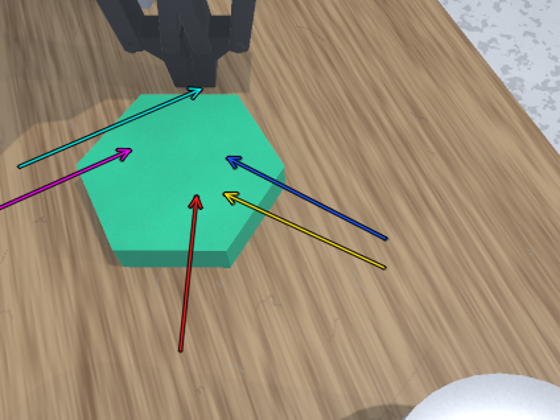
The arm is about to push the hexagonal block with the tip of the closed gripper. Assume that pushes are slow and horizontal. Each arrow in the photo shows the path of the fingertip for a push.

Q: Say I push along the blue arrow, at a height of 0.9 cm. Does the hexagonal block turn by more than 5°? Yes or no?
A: Yes
